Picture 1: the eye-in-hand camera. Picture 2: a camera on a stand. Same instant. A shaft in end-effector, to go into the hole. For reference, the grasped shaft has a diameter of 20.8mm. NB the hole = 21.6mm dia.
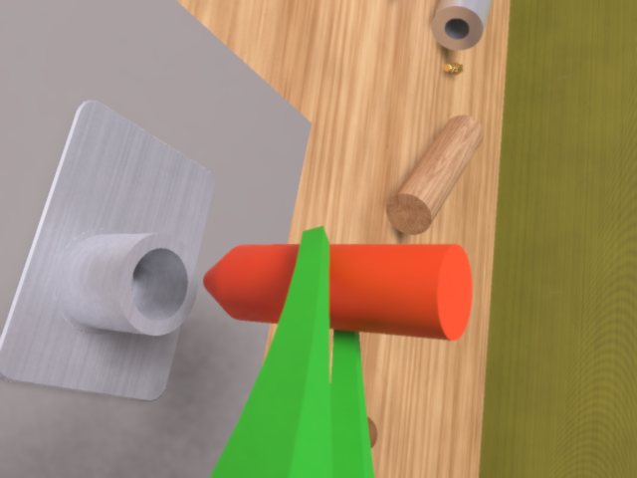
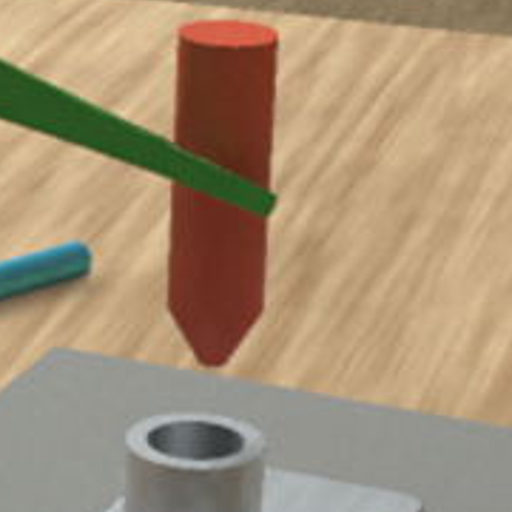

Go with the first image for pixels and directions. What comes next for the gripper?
Move the shaft 2 mm toward the bottom of the picture and 3 mm toward the viewer. Then push it straight in.
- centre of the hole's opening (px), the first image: (161, 284)
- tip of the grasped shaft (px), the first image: (211, 280)
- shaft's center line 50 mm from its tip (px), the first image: (364, 287)
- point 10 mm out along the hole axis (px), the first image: (184, 285)
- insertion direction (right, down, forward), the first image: [-0.83, 0.01, 0.56]
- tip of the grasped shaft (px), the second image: (212, 361)
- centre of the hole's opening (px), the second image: (195, 440)
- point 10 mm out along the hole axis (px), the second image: (197, 397)
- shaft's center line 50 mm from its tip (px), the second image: (223, 138)
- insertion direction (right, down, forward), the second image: [-0.03, 0.93, 0.37]
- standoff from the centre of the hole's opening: 18 mm
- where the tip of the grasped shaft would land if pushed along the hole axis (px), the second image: (208, 438)
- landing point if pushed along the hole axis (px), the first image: (168, 278)

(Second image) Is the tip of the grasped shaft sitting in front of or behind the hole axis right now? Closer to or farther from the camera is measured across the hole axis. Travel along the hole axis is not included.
behind
